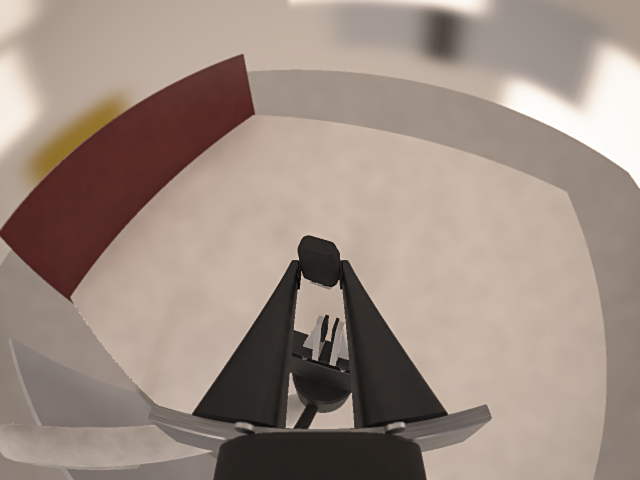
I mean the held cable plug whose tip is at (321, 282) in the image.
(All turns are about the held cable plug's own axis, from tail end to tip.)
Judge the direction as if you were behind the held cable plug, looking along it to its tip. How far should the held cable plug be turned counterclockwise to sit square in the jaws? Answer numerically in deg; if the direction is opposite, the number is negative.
22
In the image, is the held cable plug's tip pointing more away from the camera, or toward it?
away
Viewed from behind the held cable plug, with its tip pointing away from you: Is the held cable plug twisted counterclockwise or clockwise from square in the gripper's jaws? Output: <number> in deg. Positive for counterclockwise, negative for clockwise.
-22
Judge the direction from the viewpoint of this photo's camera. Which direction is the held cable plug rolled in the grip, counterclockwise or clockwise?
clockwise
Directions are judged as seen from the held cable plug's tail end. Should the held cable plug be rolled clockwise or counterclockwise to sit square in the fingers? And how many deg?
22° counterclockwise
